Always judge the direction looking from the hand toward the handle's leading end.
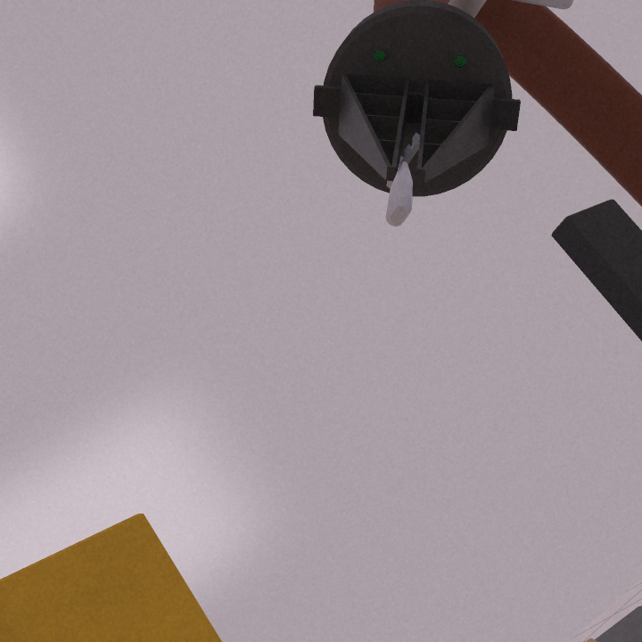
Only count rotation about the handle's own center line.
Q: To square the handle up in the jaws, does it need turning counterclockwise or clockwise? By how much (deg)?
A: 30° clockwise
